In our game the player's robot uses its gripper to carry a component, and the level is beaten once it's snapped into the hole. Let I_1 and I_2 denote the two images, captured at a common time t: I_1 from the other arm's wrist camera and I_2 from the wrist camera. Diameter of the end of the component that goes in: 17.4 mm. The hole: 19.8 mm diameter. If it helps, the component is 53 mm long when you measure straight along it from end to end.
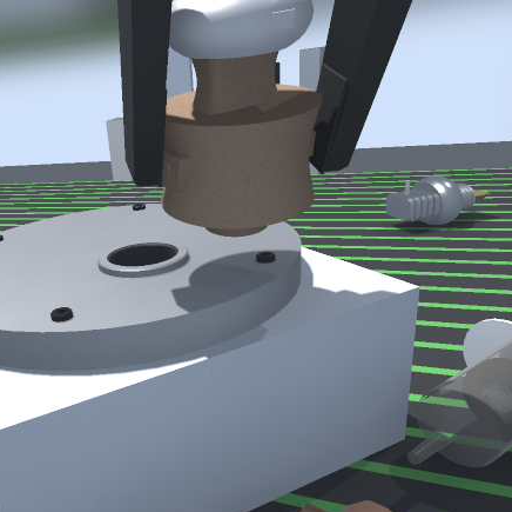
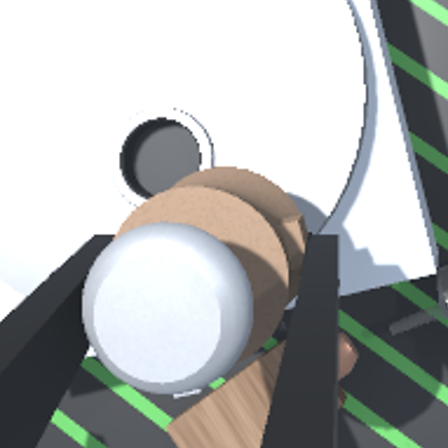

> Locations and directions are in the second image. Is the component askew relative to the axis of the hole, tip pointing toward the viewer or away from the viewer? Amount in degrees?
3° toward
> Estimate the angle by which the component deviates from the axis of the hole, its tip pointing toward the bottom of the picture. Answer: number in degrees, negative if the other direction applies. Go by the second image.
-9
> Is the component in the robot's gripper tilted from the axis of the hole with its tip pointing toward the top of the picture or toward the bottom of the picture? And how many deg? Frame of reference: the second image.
9° up
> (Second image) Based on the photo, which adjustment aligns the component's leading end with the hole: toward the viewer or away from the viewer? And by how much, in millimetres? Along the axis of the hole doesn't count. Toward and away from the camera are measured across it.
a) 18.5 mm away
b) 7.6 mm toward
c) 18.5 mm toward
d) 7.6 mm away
a
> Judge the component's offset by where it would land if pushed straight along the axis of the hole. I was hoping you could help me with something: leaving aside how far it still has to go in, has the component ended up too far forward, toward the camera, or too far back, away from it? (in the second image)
forward
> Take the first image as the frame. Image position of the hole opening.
x=142, y=253
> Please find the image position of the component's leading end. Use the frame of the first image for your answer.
x=235, y=222
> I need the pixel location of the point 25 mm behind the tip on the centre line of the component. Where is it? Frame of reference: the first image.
x=235, y=124
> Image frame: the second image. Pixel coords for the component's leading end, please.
x=236, y=239
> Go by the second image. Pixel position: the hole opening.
x=160, y=159
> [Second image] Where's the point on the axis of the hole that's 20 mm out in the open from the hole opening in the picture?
x=131, y=160
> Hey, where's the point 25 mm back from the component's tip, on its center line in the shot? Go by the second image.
x=204, y=271
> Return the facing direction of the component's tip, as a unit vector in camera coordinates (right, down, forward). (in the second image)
[0.09, -0.07, 0.99]
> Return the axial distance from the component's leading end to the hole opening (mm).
10.4
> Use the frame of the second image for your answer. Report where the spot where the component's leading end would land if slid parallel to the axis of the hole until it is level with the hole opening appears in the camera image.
x=246, y=235
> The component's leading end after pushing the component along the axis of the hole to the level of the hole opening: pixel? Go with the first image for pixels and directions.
x=237, y=260
